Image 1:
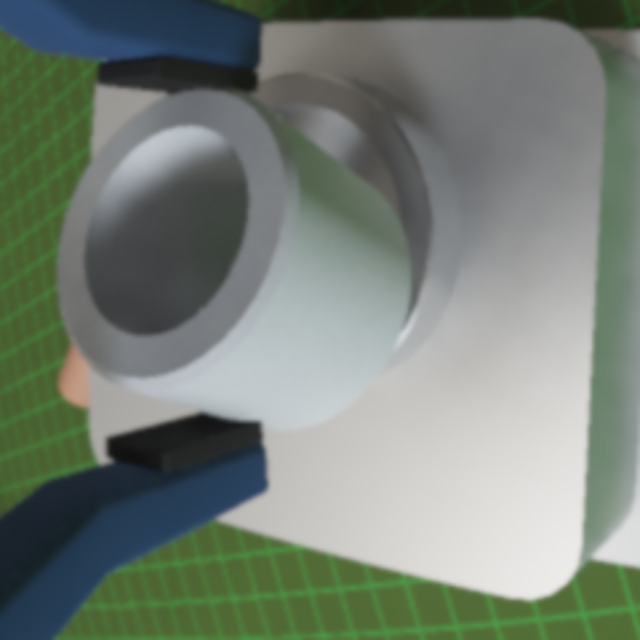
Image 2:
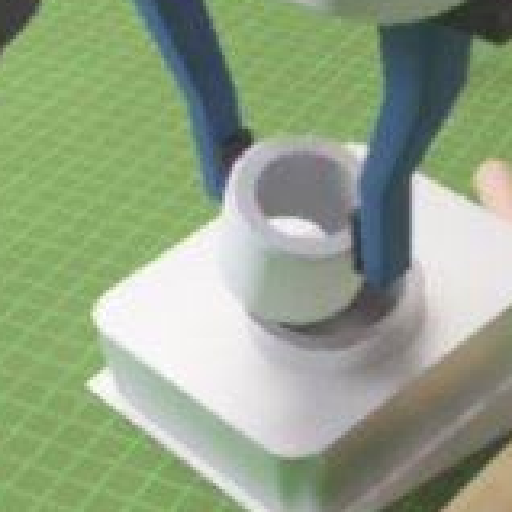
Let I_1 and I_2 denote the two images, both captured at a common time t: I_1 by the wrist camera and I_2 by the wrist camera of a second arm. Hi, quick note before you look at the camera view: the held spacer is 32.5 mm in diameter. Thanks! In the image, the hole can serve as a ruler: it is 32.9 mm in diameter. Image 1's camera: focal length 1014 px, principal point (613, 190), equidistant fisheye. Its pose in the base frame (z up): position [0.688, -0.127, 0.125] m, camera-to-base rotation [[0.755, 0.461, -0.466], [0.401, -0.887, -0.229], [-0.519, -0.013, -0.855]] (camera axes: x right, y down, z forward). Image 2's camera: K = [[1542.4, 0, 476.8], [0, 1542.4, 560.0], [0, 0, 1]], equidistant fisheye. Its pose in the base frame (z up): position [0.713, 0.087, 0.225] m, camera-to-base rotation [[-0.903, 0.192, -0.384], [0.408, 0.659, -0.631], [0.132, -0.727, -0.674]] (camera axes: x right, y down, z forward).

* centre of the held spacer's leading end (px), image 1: (291, 295)
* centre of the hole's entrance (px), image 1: (293, 232)
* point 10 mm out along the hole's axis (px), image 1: (244, 235)
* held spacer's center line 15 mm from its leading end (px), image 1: (216, 257)
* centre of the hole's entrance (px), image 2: (332, 284)
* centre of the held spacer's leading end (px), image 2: (289, 259)
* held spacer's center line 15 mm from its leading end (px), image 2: (300, 220)
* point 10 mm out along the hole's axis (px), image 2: (328, 250)
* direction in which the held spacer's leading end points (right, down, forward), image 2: [-0.25, 0.39, 0.89]
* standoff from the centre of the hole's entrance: 7 mm
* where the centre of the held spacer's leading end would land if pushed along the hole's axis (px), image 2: (293, 284)
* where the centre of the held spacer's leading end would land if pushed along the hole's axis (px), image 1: (325, 290)
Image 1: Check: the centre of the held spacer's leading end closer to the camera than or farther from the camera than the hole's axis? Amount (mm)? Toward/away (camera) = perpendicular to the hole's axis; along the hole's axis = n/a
4 mm closer
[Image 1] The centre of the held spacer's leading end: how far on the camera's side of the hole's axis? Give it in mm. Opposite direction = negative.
4
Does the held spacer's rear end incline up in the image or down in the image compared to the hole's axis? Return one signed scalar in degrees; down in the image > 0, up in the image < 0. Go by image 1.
-20.5
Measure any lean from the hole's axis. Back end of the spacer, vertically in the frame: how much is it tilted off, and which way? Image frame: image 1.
20.5°, up
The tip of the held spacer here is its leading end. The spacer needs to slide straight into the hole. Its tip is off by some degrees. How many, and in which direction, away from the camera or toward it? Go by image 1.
3.6 degrees, away from the camera.
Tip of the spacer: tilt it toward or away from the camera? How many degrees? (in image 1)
Toward, 3.6°
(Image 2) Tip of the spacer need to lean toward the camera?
Yes
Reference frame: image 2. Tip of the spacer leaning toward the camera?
No
